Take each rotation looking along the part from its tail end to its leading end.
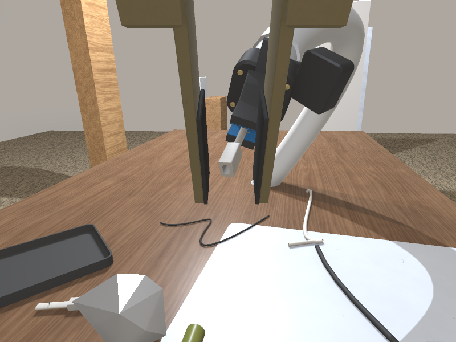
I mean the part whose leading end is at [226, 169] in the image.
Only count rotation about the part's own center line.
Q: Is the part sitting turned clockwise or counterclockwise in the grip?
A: Clockwise
